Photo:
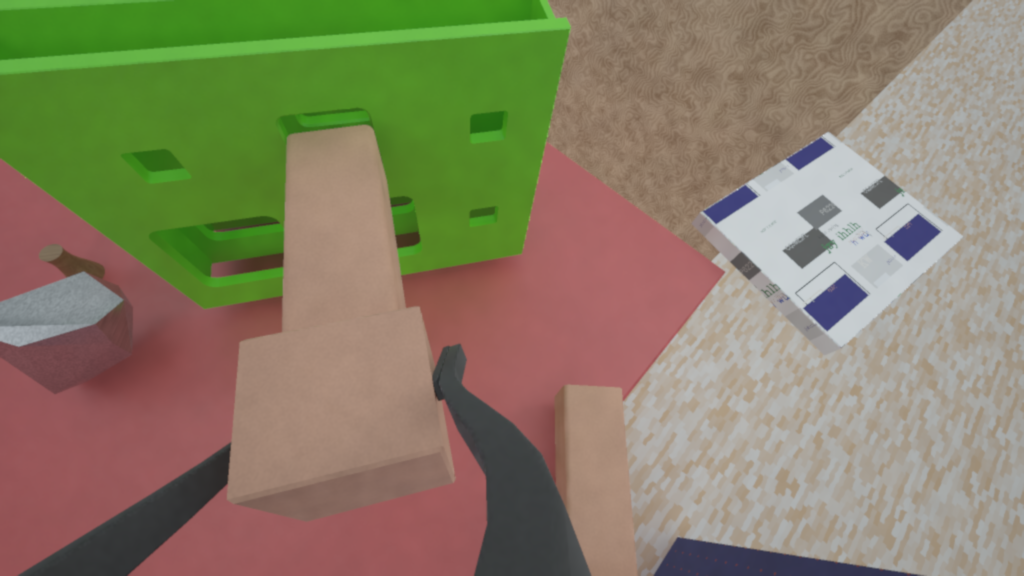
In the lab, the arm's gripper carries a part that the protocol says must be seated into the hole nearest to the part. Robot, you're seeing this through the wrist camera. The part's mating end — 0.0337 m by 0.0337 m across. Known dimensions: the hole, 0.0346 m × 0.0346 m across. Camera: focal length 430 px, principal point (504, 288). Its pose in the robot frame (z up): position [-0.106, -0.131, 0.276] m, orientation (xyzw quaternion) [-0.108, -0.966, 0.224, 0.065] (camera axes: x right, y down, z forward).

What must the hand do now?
Swing the part's back end 6° away from the camera, pivoting on its leading end. Shift the part 2.2 mm left and 2.3 mm towards the camera. Then push it straight in.
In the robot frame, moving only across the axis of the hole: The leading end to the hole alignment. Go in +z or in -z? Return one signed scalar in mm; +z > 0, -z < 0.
2.7
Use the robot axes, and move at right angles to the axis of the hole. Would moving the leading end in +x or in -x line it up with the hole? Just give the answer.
+x
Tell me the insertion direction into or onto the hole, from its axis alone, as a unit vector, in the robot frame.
[0.00, -1.00, 0.00]
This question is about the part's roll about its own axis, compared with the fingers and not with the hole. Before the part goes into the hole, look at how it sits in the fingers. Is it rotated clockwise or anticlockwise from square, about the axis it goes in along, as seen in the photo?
It's rotated clockwise from square.
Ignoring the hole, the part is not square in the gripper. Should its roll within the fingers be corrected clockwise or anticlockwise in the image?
Anticlockwise
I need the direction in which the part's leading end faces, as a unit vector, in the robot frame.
[0.00, -0.99, -0.11]
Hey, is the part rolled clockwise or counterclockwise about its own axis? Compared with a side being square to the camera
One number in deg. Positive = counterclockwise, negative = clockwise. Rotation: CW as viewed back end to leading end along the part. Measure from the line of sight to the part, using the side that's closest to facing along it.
12
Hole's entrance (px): (333, 146)
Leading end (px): (340, 162)
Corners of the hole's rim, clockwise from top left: (275, 118), (366, 108), (381, 168), (305, 178)
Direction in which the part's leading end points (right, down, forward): [-0.25, -0.82, 0.52]
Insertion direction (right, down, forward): [-0.24, -0.88, 0.42]
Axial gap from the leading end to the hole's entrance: 7.4 mm
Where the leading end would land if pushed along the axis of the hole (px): (339, 150)
